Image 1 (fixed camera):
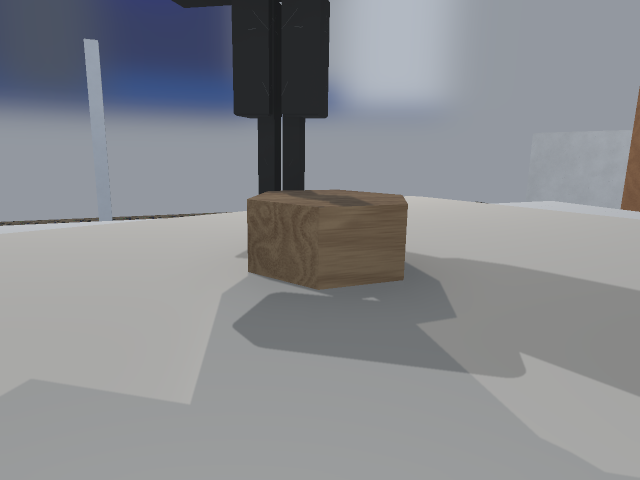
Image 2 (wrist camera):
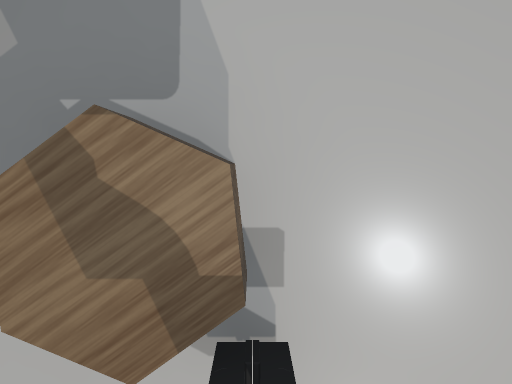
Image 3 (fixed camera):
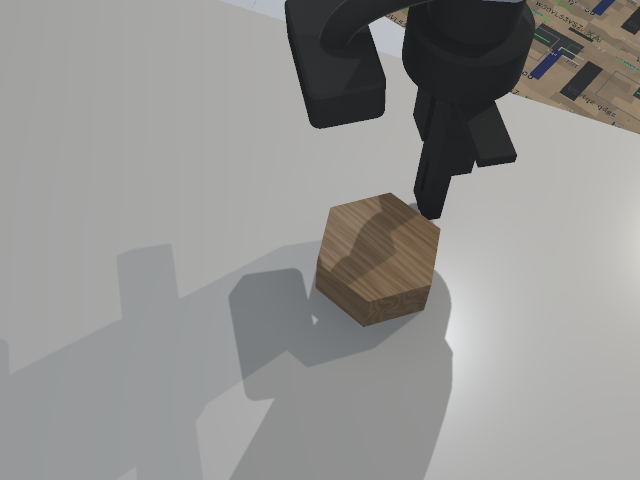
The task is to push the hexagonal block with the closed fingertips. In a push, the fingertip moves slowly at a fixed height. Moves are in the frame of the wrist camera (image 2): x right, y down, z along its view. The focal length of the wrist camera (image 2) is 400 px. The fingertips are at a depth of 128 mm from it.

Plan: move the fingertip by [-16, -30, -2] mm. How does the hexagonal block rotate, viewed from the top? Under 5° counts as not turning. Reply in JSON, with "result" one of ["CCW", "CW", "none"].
{"result": "CCW"}
